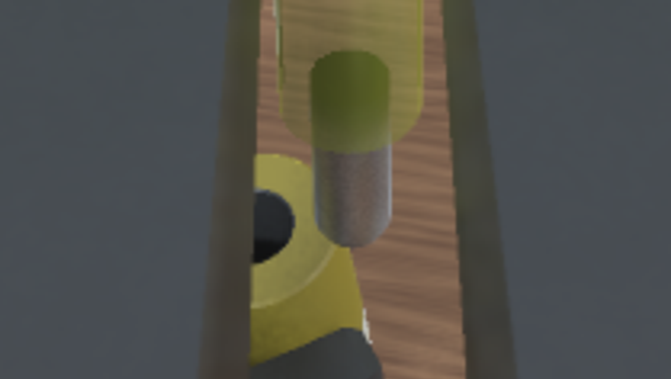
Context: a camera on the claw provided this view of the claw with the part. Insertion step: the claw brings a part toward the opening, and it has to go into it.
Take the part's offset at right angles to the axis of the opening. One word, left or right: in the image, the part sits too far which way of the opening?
right

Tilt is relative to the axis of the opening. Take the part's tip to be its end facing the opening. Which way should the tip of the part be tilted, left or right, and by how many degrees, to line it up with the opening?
Right, 9 degrees

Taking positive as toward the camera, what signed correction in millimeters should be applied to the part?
-6 mm

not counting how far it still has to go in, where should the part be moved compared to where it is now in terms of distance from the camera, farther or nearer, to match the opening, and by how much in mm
farther, 6 mm

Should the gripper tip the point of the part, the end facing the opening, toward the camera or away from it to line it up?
Away from it

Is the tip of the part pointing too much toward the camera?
Yes

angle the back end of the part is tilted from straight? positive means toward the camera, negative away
-6°
